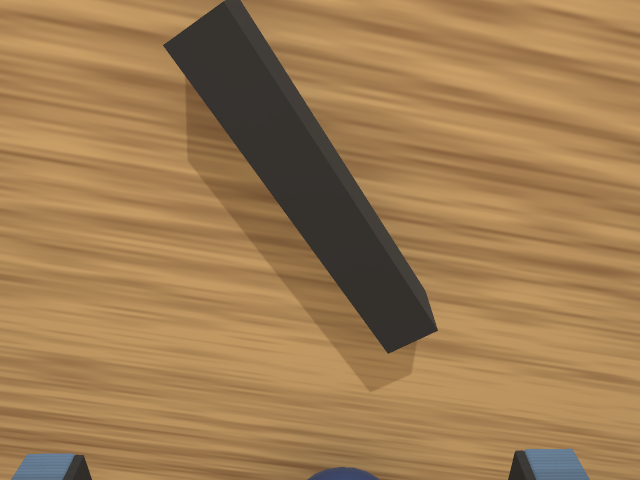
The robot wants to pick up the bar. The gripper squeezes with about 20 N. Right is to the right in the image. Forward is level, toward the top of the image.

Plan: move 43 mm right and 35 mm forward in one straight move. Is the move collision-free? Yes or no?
Yes
